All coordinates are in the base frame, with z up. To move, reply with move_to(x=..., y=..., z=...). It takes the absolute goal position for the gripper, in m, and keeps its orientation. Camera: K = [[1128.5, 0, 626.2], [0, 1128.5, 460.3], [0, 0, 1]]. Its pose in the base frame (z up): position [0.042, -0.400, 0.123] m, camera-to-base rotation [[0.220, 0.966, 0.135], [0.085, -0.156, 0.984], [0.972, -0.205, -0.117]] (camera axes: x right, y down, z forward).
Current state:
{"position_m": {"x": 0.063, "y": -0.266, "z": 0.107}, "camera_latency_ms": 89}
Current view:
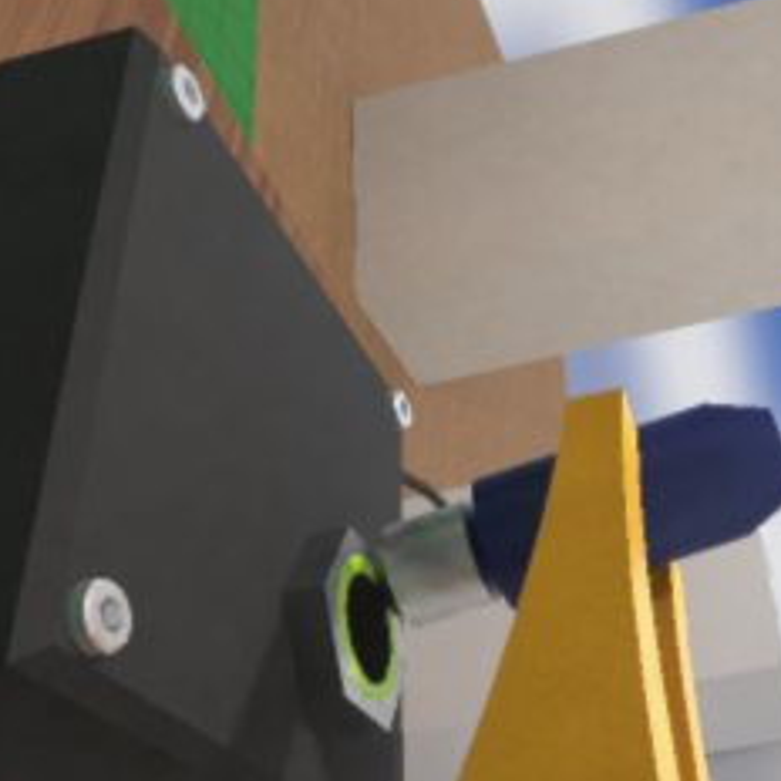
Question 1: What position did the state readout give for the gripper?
{"x": 0.063, "y": -0.266, "z": 0.107}
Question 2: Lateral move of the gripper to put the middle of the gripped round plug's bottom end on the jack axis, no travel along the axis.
move_to(x=0.066, y=-0.274, z=0.107)
